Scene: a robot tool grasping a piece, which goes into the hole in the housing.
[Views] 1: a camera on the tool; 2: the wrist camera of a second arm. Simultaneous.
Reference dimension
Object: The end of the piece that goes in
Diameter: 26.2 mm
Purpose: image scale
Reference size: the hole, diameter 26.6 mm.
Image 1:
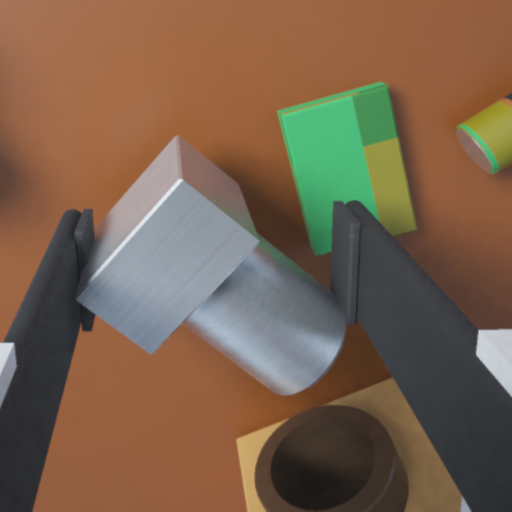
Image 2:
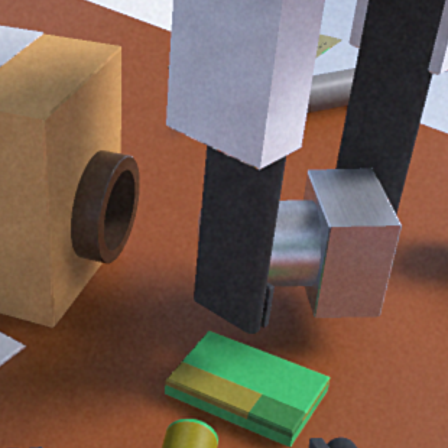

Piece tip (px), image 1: (309, 346)
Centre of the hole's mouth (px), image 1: (320, 460)
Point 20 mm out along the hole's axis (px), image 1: (289, 397)
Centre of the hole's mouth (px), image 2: (119, 210)
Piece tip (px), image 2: (201, 245)
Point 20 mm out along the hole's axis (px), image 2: (178, 223)
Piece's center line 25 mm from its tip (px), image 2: (283, 243)
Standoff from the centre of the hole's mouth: 30.9 mm
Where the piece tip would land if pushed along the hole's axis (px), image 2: (108, 224)
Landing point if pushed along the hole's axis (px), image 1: (357, 447)
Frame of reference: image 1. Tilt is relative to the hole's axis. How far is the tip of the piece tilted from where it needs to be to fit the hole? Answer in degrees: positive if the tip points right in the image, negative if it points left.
+24°
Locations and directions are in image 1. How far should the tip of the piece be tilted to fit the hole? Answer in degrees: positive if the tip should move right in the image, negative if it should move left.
-24°
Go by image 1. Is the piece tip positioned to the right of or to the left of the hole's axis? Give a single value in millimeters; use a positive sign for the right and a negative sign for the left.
9.4
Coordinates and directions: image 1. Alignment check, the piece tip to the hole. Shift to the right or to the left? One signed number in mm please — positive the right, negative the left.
-9.4
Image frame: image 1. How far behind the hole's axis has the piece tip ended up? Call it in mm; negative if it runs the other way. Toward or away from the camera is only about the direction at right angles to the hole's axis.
-1.1
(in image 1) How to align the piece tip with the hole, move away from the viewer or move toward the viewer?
Away
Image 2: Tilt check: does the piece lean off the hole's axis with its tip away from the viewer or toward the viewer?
Toward
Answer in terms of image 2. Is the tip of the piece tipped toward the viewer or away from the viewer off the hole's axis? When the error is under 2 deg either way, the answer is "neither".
Toward
